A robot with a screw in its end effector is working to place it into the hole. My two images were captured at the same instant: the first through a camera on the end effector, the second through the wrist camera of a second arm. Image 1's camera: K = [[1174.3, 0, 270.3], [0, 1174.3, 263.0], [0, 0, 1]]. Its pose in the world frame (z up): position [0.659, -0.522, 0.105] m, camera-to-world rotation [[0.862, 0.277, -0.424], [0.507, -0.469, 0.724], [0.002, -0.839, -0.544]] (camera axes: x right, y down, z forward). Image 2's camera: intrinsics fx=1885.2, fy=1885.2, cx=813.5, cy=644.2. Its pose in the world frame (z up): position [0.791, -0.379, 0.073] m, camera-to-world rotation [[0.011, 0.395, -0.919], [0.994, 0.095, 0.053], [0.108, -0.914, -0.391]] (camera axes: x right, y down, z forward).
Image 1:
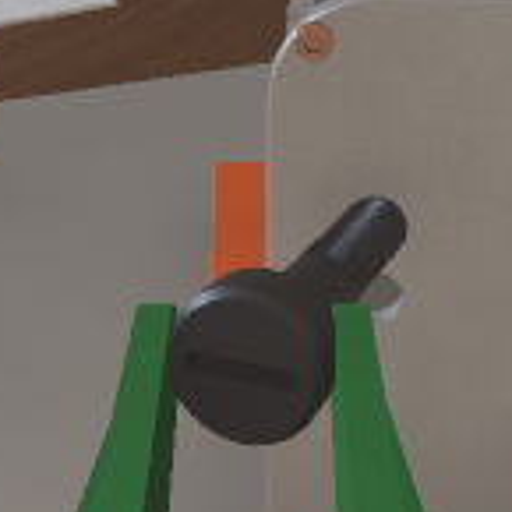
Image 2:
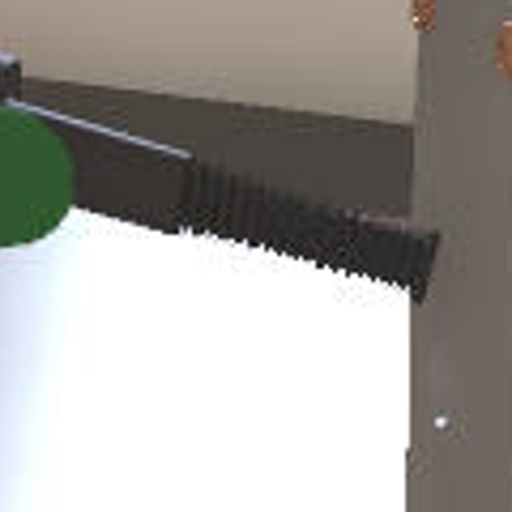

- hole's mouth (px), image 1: (369, 297)
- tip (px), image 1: (377, 225)
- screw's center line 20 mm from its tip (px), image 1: (328, 277)
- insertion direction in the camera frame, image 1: [0.12, -0.54, 0.83]
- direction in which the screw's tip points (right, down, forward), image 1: [0.34, -0.31, 0.89]
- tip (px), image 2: (430, 268)
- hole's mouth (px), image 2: (439, 382)
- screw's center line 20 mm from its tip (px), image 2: (220, 206)
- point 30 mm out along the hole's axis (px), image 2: (121, 387)
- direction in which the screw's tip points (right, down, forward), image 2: [0.93, 0.23, 0.29]
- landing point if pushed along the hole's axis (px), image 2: (443, 268)
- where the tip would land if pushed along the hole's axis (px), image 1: (377, 220)
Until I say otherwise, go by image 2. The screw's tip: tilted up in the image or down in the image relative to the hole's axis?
down
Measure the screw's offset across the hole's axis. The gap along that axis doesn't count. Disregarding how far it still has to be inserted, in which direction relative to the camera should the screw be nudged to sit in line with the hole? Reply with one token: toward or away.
away
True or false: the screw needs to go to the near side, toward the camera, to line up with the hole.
False
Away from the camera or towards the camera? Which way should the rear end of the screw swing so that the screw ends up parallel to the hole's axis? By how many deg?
towards, 10°
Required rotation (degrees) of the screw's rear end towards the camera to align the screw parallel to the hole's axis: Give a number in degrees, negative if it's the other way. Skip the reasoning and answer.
10
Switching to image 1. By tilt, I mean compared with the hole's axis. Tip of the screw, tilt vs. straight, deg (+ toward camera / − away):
-13°
